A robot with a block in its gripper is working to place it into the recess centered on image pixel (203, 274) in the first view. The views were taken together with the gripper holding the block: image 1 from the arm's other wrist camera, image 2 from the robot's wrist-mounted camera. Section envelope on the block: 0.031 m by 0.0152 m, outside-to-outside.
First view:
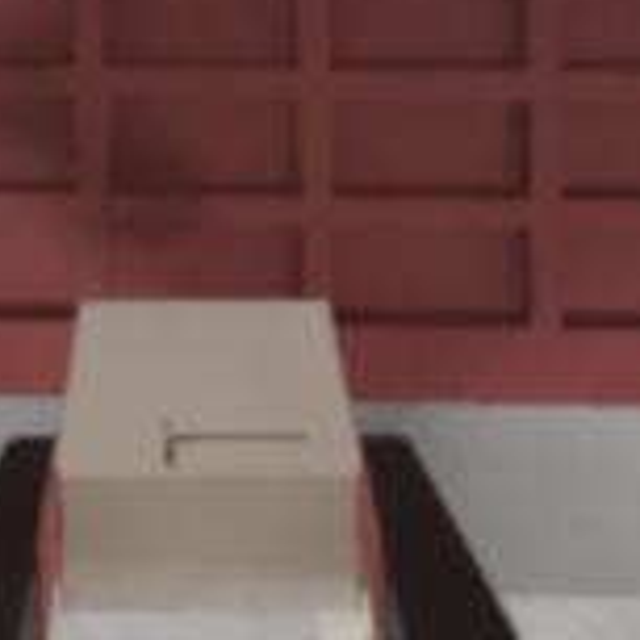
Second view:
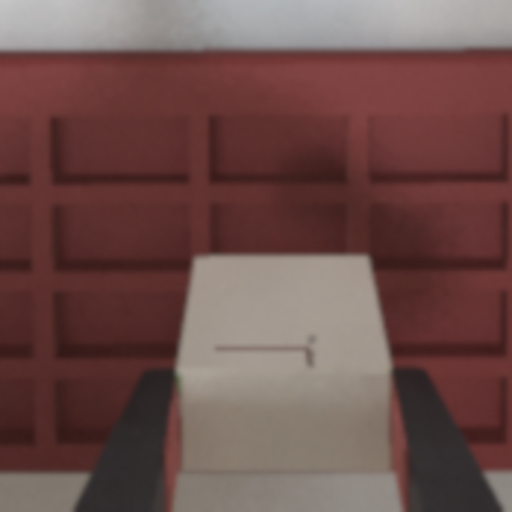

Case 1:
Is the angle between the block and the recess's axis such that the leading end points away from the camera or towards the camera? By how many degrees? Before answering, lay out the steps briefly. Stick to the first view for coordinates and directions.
If it were straight, the block would be seen about 34° from end-on
It's seen about 35° from end-on
Its back end leans 35 - 34 = 1° away from the camera, so its leading end points towards the camera
Answer: 1 deg towards
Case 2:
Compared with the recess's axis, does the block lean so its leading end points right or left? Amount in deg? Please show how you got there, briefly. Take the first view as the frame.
Leading end at (205, 357)
20 mm back along its center line: (207, 485)
If it were straight, that would be at (205, 481)
The difference has a component of 2.6 px right
At about 9.24 px/mm, that's 2.6 / 9.24 = 0.3 mm
Its back end leans asin(0.3 / 20) = 1° that way, so its leading end points left
Answer: 1 deg left
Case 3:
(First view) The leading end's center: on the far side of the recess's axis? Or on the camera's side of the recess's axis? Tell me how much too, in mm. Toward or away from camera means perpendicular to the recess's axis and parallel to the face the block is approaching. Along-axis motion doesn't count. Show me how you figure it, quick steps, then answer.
The first view: leading end at (205, 357), recess at (203, 274)
The second view: leading end at (282, 295), recess at (278, 149)
Let g be the gap along the axis, d the offset away from the first view's camera, and s the offset to the right in the first view
s ≈ 0.2 mm
In the first view it looks 9.0 mm out along the axis: 0.51 g + 0.86 d = 9.0
In the second view it looks 24.0 mm out along the axis: 0.45 g - 0.89 d - 0.04 s = 24.0
Solving: g = 34.1 mm, d = -9.7 mm
Answer: 9.7 mm to the camera's side
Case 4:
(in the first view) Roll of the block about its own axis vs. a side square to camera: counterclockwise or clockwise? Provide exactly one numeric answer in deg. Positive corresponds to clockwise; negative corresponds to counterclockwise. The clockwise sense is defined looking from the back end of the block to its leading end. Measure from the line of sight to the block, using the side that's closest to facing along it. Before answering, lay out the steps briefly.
Across its leading end, its midline runs from (88, 358) to (322, 356)
Square to the camera, that would run from (88, 358) to (322, 356)
So it's rolled about 0°
Answer: 0
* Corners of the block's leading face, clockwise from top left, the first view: (87, 303), (321, 302), (323, 411), (89, 412)
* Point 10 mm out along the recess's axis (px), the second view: (280, 172)
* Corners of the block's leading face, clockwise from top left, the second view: (199, 258), (364, 256), (365, 333), (200, 334)
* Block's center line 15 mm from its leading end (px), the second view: (283, 358)
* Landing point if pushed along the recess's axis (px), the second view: (277, 191)
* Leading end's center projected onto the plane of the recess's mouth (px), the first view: (204, 213)
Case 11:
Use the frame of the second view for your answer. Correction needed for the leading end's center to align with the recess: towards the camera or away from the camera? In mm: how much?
9.7 mm towards
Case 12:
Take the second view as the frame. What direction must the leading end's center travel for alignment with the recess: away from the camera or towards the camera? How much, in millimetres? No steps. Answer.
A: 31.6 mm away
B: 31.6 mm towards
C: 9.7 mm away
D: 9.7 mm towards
D
